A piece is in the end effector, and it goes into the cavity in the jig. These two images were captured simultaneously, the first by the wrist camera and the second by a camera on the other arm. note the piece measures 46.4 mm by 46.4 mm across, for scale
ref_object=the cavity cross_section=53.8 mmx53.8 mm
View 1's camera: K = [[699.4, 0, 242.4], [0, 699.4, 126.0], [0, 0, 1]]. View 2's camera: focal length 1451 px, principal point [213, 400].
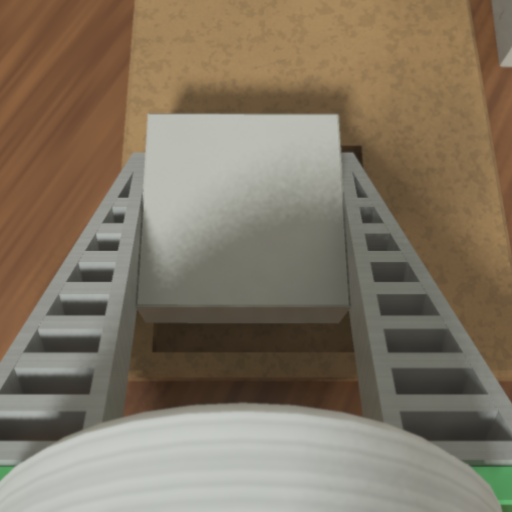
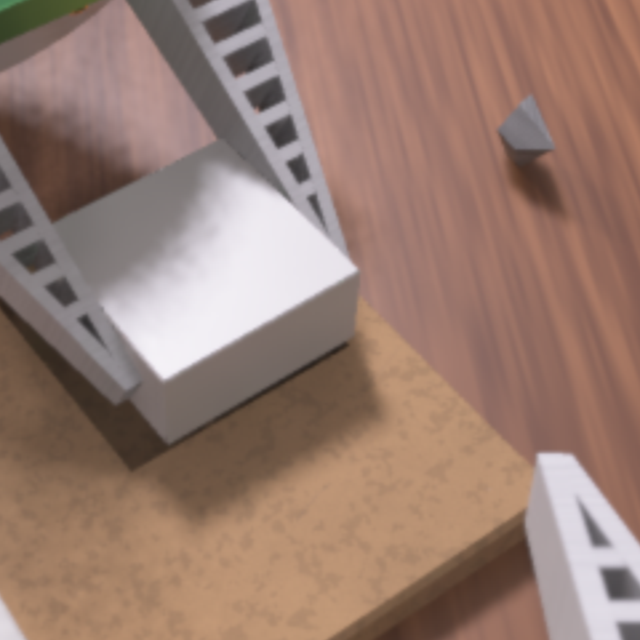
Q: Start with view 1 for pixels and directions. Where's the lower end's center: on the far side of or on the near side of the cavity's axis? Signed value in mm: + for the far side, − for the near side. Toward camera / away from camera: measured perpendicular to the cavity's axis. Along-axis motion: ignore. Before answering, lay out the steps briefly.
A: View 1: lower end at [242, 230], cavity at [263, 242]
View 2: lower end at [197, 317], cavity at [168, 321]
Let g be the gap along the axis, d the offset away from view 1's camera, and s the offset to the right in view 1
s ≈ -5.5 mm
In view 1 it looks 2.4 mm out along the axis: 0.28 g + 0.96 d + 0.05 s = 2.4
In view 2 it looks 0.6 mm out along the axis: 0.63 g - 0.67 d - 0.38 s = 0.6
Solving: g = 0.5 mm, d = 2.7 mm
Answer: 2.7

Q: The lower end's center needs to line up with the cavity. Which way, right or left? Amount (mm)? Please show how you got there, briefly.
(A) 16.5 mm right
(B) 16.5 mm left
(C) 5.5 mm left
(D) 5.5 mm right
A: Lower end at [242, 230], cavity at [263, 242]
Gap along the axis ≈ 0.5 mm
Pushed straight in, it lands at [242, 231]
Its miss has a component of 21.6 px left
Scale that way ≈ 3.92 px/mm
Offset = 21.6 / 3.92 = 5.5 mm
Answer: D

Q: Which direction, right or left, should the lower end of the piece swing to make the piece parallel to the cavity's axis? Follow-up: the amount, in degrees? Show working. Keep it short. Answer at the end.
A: Lower end at [242, 230]
20 mm back along its center line: [243, 205]
If it were straight, that would be at [242, 204]
The difference has a component of 0.9 px right
At about 4.35 px/mm, that's 0.9 / 4.35 = 0.2 mm
Its rear end leans asin(0.2 / 20) = 1° that way, so its lower end points left
Answer: 1 degree right

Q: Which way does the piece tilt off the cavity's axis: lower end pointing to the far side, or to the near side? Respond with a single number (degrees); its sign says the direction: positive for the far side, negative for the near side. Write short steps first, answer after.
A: If it were straight, the piece would be seen about 17° from end-on
It's seen about 17° from end-on
Its rear end leans 17 - 17 = 0°
Answer: 0
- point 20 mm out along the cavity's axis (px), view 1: [265, 217]
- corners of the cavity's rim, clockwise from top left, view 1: [163, 145], [361, 145], [378, 352], [151, 352]
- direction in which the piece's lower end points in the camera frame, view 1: [-0.01, 0.43, 0.91]
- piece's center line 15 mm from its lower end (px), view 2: [195, 270]
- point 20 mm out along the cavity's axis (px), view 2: [165, 257]
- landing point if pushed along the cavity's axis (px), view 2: [197, 319]
